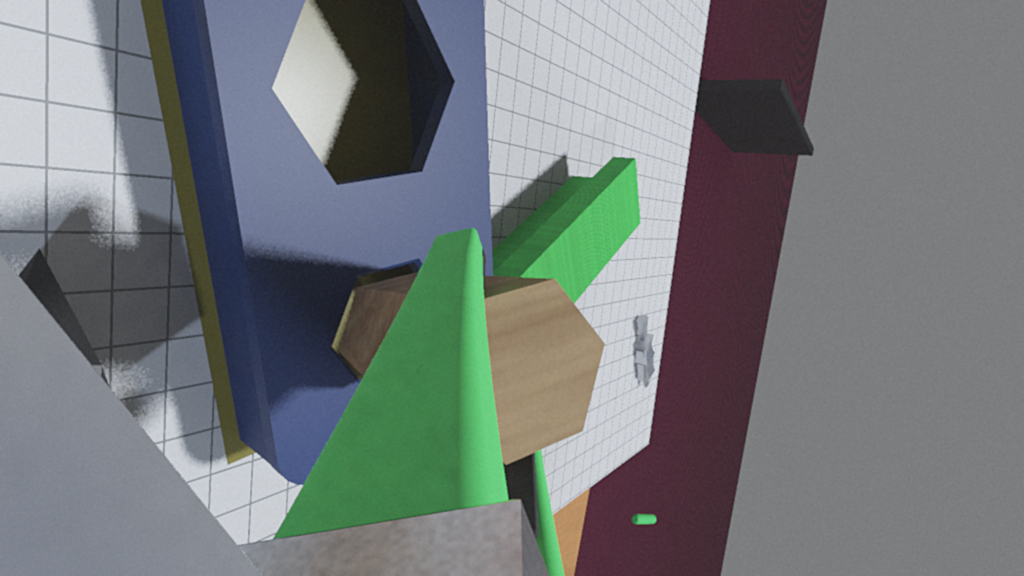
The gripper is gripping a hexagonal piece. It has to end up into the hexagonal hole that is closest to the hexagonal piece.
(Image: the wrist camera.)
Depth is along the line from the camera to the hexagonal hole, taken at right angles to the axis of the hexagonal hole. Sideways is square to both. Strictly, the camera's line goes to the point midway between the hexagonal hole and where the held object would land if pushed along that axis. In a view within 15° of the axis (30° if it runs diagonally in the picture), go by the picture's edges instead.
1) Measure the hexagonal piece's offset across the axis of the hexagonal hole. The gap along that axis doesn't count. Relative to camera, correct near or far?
Far
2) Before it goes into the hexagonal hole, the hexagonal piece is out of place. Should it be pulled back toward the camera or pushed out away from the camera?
Pushed out
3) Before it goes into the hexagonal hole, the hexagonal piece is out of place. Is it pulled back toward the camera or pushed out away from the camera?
Pulled back
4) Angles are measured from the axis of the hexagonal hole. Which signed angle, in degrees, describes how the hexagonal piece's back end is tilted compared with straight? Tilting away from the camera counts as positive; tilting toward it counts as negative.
-20°
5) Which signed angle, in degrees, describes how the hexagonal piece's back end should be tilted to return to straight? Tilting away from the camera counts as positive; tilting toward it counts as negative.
+20°
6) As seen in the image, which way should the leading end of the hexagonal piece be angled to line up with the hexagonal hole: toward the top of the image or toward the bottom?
top
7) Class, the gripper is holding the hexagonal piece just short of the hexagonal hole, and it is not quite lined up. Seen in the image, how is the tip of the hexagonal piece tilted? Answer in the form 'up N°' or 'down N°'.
down 3°
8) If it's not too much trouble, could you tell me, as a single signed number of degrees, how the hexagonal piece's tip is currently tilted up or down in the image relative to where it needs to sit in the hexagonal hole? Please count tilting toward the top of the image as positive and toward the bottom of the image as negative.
-3°
